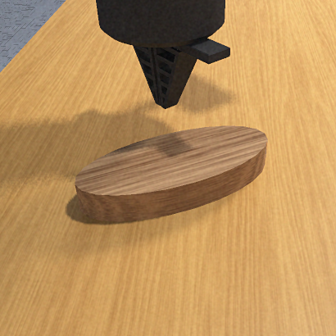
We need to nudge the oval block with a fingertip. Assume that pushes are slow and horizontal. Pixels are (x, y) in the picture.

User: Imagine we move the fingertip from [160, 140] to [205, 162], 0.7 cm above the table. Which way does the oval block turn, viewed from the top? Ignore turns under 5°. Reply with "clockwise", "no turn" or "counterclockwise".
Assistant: clockwise
